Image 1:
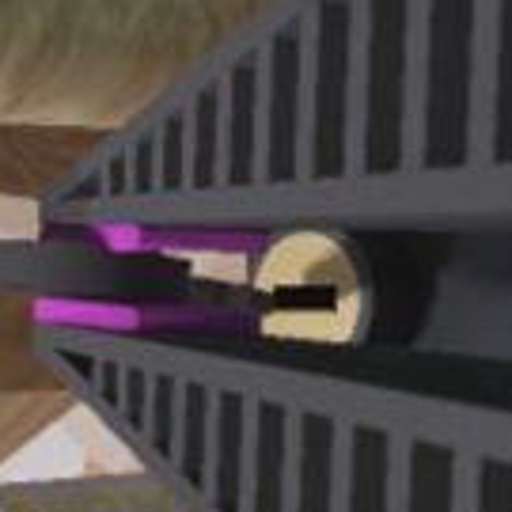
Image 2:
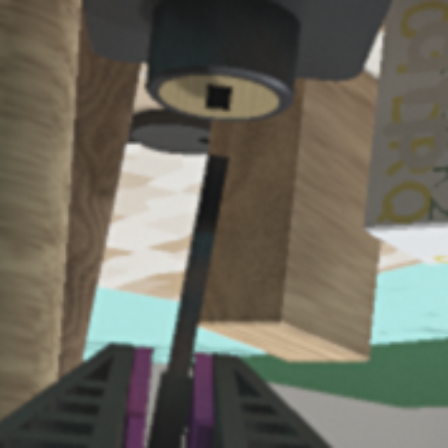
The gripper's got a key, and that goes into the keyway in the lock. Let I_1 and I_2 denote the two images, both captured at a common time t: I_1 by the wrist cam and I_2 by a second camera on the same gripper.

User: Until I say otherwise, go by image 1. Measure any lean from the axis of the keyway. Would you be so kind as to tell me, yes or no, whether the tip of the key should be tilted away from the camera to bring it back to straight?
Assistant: No
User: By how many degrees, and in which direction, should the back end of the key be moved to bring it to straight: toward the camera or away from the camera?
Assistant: 12.9°, away from the camera
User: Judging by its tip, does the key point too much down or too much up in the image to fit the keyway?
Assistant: down
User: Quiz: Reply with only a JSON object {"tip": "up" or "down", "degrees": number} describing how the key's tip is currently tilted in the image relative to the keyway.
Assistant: {"tip": "down", "degrees": 4.2}
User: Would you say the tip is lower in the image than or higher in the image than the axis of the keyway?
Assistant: lower
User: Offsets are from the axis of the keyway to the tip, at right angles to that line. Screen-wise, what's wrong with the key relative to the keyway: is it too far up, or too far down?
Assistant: It's too far down on the screen.
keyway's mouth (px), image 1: (305, 298)
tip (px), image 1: (263, 304)
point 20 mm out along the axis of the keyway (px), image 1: (185, 297)
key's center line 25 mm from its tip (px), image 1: (148, 284)
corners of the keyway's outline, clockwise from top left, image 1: (273, 283), (338, 284), (338, 313), (272, 311)
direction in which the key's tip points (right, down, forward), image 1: [0.59, 0.06, 0.81]
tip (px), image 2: (217, 160)
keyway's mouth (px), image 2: (218, 97)
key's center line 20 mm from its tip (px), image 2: (189, 311)
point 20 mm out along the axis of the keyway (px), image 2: (202, 259)
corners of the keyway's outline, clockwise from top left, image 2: (206, 83), (233, 85), (229, 111), (204, 108)
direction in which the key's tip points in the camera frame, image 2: [0.18, -0.96, 0.23]
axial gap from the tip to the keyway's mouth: 0.79 cm
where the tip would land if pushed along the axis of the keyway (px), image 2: (223, 96)
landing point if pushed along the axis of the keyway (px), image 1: (309, 304)
